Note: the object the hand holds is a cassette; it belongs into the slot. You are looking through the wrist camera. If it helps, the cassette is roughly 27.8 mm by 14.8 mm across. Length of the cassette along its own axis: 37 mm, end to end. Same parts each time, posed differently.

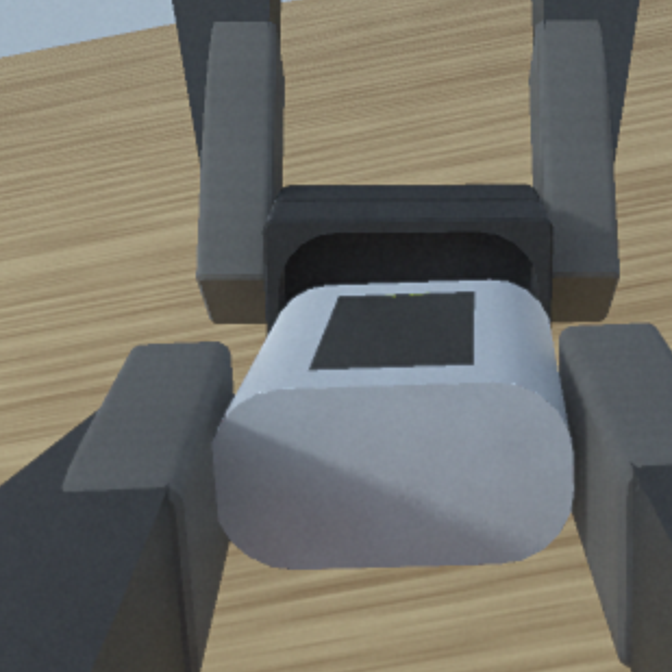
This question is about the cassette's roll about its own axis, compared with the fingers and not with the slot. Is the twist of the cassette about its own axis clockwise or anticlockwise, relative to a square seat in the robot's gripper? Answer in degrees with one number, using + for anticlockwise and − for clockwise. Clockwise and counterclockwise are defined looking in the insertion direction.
0
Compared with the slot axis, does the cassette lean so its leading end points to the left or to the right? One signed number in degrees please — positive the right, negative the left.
3
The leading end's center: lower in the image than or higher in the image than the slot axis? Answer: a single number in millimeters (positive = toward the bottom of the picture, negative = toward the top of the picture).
-0.4
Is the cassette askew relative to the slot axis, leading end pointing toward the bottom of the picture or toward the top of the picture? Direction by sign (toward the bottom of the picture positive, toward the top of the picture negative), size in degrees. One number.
1
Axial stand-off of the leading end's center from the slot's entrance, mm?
Can't tell exactly from nearly end-on: probably 12 to 31 mm. A side view would settle it.

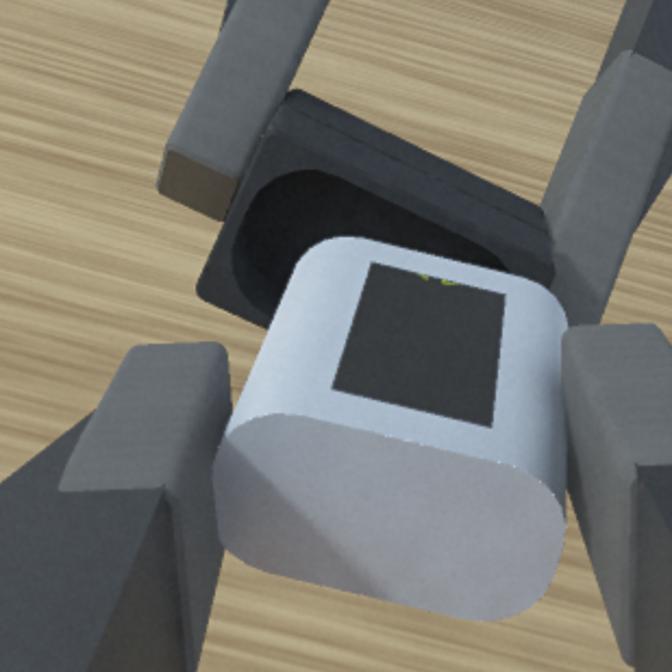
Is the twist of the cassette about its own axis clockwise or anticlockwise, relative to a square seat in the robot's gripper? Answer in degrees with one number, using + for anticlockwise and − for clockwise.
-14
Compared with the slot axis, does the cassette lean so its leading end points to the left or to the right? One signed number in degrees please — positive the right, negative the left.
3
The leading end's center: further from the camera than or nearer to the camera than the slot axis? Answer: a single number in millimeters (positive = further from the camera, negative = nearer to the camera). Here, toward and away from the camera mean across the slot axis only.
1.7
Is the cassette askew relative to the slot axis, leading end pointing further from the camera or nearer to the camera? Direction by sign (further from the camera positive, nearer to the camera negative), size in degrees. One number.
-6
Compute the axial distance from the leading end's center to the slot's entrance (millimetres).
6.8 mm

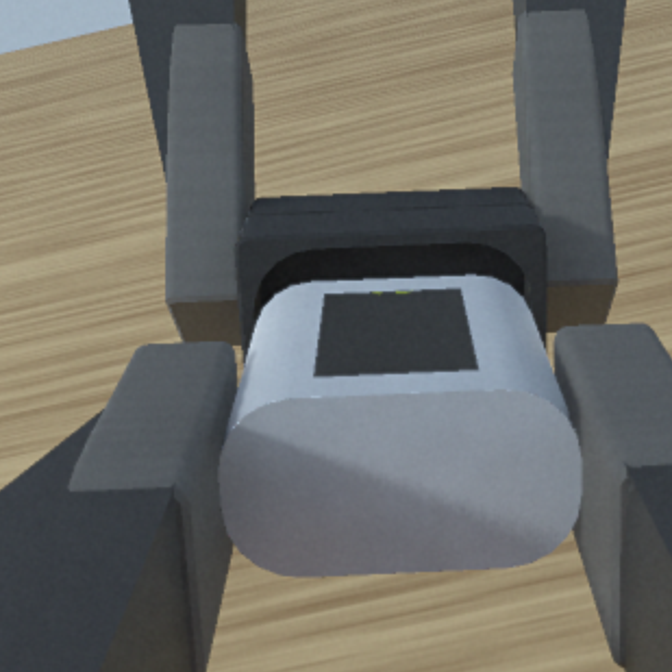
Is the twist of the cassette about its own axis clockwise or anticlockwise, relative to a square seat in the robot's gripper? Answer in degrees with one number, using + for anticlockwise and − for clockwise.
0
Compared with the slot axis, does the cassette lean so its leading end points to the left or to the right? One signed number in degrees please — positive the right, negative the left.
0
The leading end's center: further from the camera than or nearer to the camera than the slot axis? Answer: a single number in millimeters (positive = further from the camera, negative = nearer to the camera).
0.0
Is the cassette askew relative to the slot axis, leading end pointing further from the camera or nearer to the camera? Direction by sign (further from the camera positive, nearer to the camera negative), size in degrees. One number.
0
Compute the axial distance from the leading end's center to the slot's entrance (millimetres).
10.8 mm

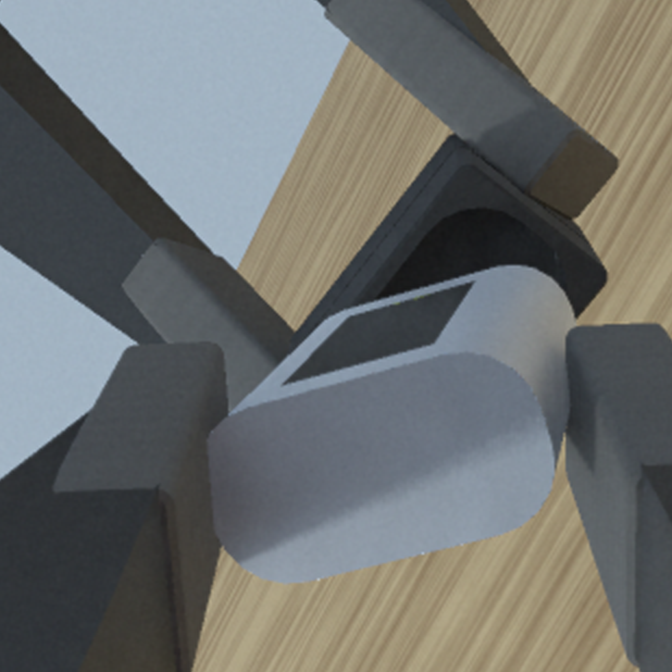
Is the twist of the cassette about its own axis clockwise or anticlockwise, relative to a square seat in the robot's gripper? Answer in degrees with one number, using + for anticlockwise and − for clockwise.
15
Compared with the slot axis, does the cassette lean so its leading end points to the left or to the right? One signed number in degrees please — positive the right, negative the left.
10
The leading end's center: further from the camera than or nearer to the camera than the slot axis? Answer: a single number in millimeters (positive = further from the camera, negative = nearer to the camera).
-0.4
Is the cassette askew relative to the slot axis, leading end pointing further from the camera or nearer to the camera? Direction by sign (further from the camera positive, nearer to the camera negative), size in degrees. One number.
4
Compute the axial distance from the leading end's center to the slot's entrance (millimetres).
8.0 mm

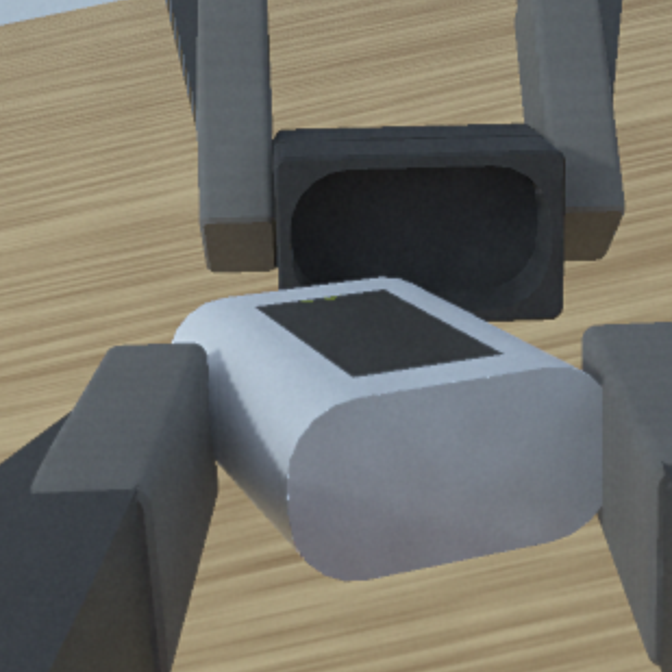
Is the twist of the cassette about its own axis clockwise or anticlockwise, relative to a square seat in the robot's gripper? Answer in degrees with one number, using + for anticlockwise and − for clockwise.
0
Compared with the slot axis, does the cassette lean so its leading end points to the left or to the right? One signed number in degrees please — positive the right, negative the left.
-17
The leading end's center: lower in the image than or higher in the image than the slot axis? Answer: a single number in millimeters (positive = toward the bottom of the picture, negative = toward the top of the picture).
6.7
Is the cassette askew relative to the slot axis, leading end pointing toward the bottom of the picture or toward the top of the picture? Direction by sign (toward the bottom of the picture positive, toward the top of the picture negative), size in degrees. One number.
1
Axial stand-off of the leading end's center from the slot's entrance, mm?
Can't tell exactly from nearly end-on: probably 14 to 32 mm. A side view would settle it.

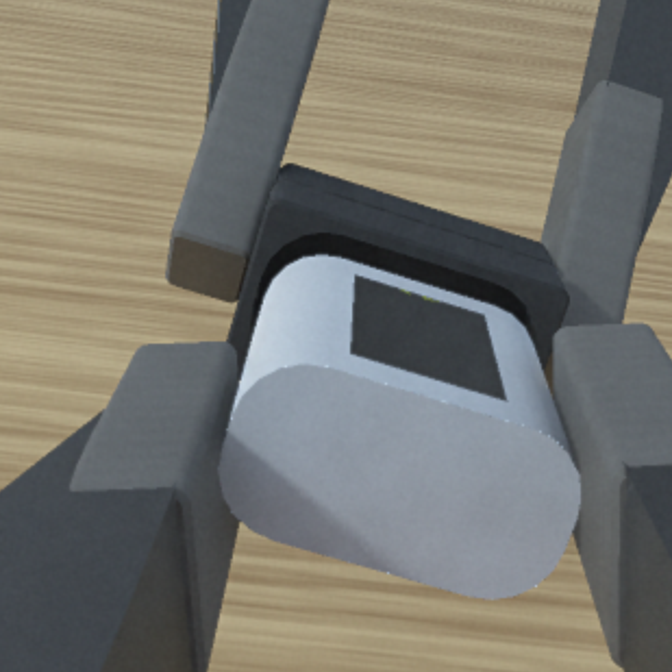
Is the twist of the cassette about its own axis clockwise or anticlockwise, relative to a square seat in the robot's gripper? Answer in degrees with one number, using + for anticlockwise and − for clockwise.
-20
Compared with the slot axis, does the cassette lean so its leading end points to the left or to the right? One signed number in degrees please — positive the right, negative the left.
0
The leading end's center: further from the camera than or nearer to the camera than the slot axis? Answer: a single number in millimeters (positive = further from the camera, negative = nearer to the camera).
-0.1
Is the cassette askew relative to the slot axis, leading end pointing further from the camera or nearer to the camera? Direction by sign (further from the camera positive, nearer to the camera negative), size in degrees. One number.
0
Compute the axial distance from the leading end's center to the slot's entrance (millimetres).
6.8 mm

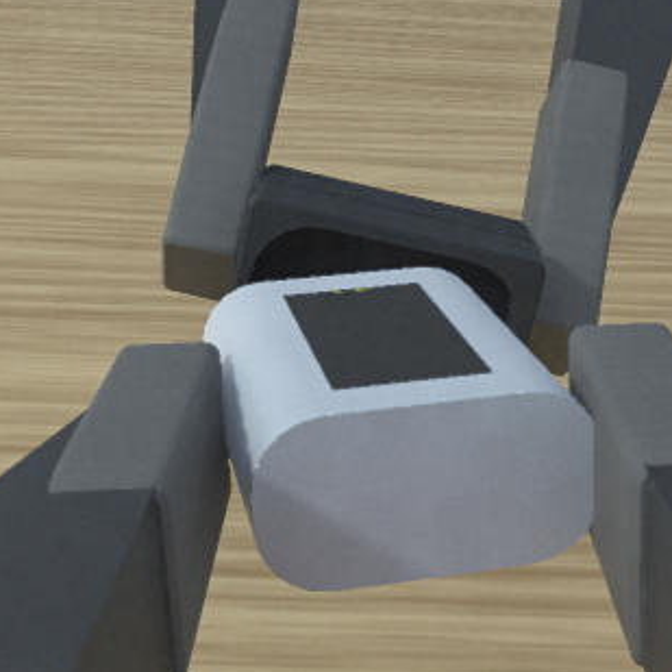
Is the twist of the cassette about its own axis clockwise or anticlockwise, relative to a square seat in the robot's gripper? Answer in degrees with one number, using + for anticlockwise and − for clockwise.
0
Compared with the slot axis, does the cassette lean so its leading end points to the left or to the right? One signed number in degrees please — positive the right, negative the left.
-12
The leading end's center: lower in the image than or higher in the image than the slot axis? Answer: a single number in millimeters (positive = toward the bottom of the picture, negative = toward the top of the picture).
-1.0
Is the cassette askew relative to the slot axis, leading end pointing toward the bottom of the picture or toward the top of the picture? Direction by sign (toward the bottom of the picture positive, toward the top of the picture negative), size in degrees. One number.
-2
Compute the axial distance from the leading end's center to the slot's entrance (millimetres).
14.5 mm

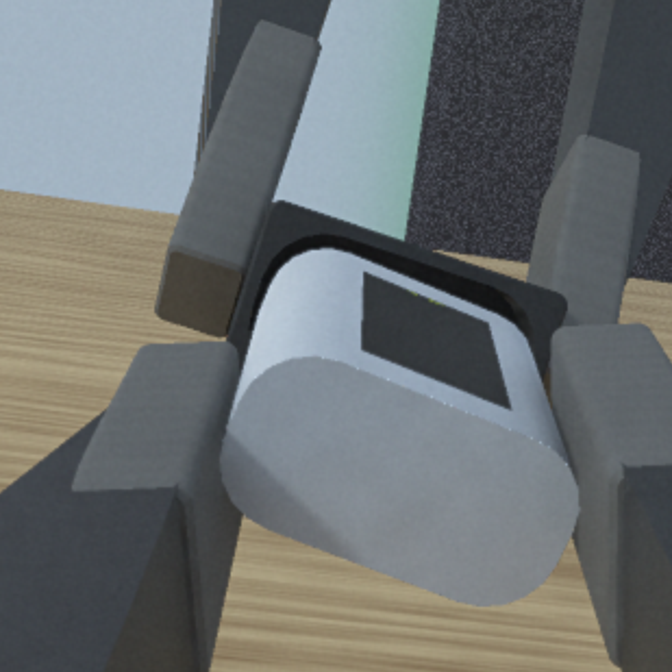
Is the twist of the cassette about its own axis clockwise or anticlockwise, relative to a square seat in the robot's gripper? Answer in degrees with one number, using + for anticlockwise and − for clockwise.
-25
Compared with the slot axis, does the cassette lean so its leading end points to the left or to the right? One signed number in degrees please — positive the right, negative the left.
3
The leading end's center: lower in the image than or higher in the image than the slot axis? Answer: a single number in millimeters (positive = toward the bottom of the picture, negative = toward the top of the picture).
0.8
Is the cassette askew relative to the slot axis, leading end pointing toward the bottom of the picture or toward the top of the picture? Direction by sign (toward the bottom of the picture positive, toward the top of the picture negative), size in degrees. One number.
-11
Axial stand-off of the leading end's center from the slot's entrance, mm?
Can't tell exactly from nearly end-on: probably 0 to 13 mm. A side view would settle it.
